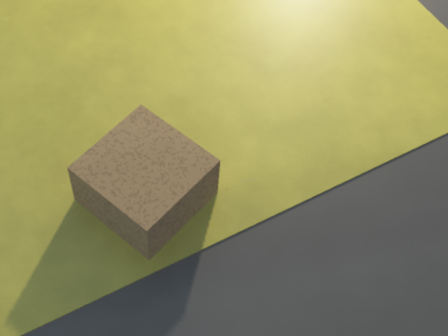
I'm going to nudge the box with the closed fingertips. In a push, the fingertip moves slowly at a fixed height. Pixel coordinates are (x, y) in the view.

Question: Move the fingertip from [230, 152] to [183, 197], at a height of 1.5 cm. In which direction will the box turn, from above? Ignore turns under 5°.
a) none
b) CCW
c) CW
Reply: c
